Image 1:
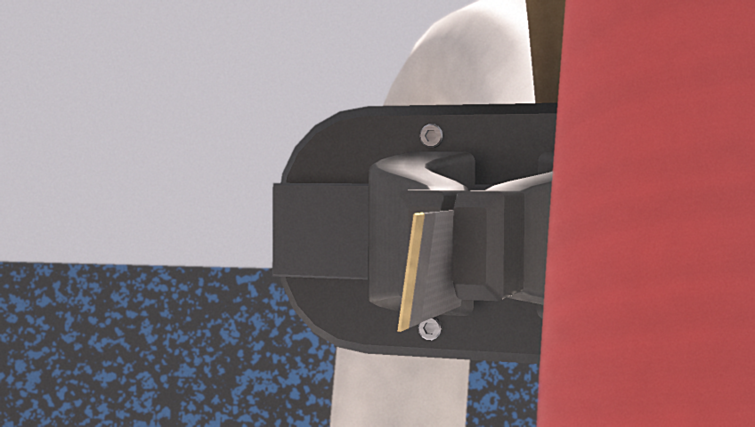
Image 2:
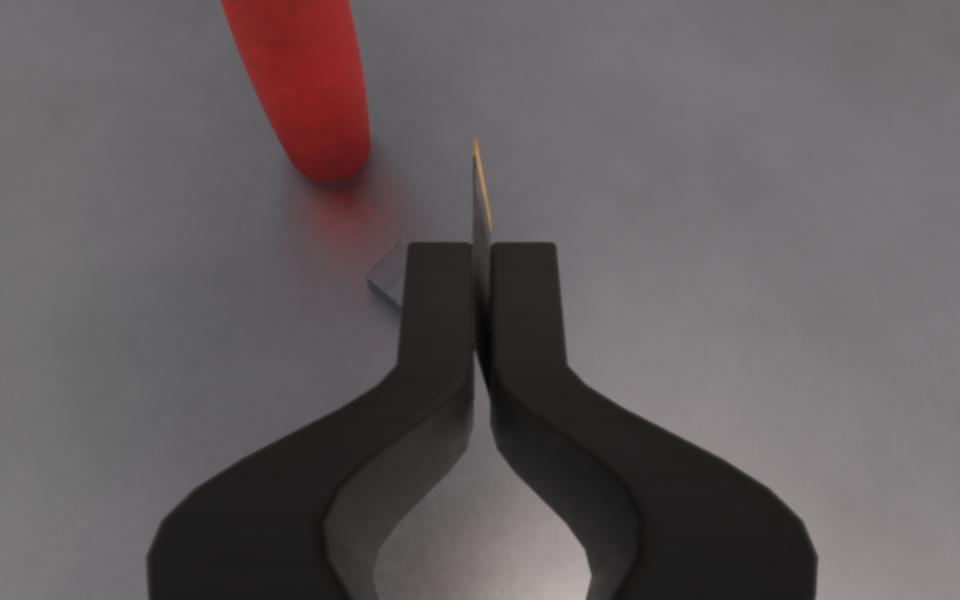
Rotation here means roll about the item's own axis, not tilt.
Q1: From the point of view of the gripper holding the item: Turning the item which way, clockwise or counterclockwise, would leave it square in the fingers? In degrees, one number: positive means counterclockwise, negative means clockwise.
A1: -8
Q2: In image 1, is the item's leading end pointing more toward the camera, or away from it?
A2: toward
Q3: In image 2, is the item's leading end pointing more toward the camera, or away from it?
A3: away
